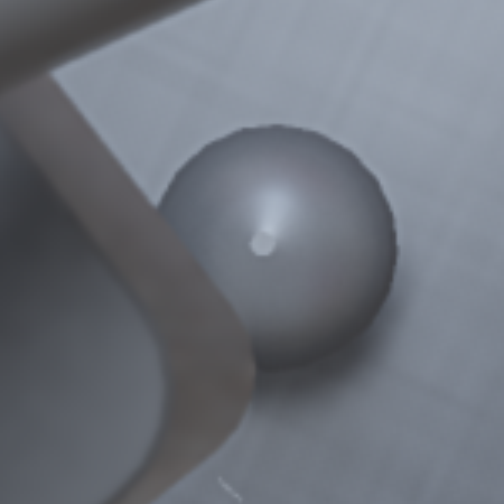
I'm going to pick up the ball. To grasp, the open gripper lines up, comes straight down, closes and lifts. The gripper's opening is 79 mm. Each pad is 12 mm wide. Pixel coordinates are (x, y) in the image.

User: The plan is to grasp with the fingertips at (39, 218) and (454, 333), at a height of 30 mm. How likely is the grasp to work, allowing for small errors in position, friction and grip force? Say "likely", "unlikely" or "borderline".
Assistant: borderline
